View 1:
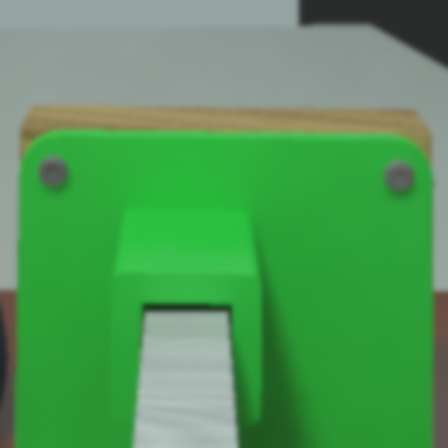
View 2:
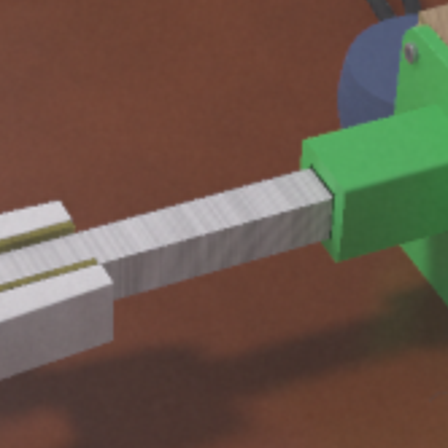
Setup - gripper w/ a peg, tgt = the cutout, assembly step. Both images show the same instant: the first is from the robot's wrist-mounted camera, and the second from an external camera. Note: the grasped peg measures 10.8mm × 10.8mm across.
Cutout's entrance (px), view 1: x=186, y=348
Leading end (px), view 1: x=186, y=353
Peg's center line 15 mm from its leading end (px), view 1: x=185, y=399
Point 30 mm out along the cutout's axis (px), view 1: x=185, y=446
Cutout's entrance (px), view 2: x=320, y=201
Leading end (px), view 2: x=319, y=203
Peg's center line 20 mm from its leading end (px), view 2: x=233, y=227
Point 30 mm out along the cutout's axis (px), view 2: x=190, y=237
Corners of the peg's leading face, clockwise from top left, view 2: x=309, y=168, x=332, y=198, x=329, y=238, x=306, y=209
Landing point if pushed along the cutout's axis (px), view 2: x=320, y=203
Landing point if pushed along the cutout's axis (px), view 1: x=186, y=352
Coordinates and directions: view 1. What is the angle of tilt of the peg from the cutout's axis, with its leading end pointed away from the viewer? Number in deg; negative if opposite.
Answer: 0
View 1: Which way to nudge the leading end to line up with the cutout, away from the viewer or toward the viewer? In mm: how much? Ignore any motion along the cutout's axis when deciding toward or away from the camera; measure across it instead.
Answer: 0.6 mm toward
